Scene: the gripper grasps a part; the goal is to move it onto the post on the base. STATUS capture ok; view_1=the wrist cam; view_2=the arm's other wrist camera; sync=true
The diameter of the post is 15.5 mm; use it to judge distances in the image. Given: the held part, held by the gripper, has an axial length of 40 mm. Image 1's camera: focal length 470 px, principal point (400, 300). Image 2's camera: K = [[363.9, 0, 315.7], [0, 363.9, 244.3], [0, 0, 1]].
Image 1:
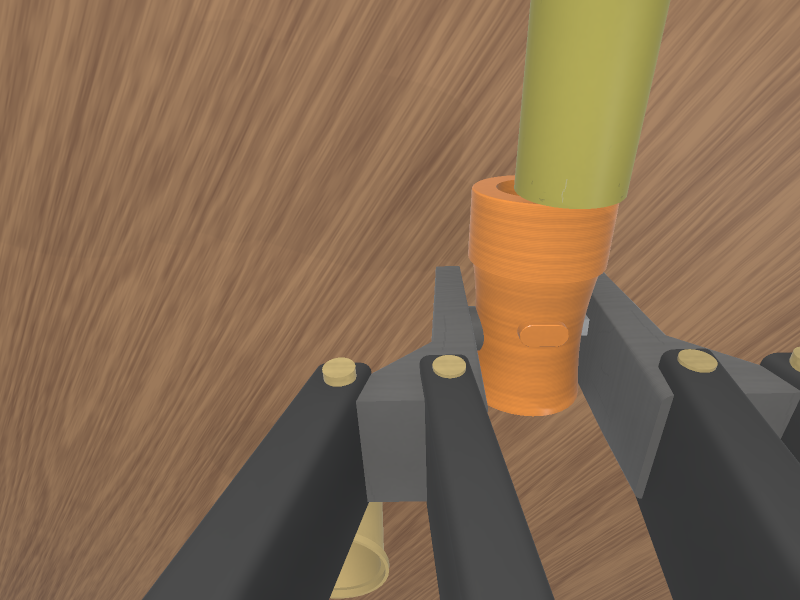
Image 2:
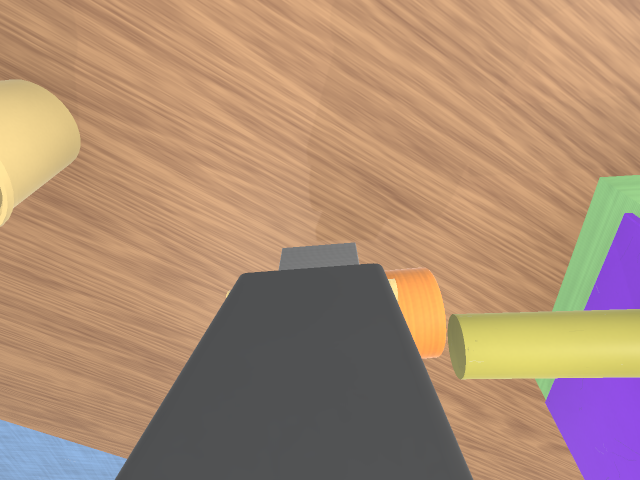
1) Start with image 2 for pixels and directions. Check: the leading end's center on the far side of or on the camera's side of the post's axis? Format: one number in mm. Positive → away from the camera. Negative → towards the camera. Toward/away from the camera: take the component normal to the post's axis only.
8.1
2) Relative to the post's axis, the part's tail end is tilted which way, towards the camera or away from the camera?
towards
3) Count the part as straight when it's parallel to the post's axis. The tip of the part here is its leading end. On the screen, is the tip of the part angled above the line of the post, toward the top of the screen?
Yes
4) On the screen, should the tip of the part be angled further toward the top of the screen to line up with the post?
No
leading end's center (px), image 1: (543, 187)
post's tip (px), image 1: (569, 189)
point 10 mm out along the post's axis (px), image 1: (559, 251)
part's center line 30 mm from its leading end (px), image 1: (525, 340)
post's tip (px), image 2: (456, 345)
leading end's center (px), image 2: (429, 311)
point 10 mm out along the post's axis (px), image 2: (414, 346)
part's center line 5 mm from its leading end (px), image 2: (411, 312)
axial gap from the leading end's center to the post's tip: 4.0 mm
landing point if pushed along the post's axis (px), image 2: (444, 310)
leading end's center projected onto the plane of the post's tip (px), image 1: (546, 164)
